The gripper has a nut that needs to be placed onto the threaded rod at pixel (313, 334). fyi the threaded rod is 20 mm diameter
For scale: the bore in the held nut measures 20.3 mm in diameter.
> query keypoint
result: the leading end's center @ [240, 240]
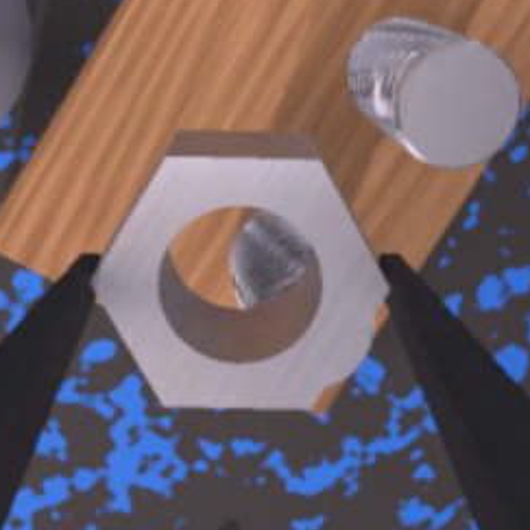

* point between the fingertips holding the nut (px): [240, 268]
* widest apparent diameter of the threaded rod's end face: 120 px
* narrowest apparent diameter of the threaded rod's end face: 109 px
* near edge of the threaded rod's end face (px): [294, 282]
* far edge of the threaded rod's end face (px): [331, 385]
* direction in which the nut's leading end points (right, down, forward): [0.00, -0.13, 0.99]
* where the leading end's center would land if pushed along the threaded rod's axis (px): [238, 234]
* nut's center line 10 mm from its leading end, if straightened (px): [248, 268]
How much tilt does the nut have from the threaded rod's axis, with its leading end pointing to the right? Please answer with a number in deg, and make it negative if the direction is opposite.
5.2
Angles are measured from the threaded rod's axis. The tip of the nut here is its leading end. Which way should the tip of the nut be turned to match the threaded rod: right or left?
Left
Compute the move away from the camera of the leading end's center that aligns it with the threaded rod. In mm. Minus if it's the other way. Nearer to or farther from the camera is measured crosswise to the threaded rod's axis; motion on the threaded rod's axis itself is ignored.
19.1
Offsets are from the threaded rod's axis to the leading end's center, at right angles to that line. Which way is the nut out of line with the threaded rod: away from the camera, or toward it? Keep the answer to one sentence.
It is out of line toward the camera.
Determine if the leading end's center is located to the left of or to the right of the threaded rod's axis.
left
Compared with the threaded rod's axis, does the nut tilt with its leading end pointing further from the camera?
yes
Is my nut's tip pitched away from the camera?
Yes.
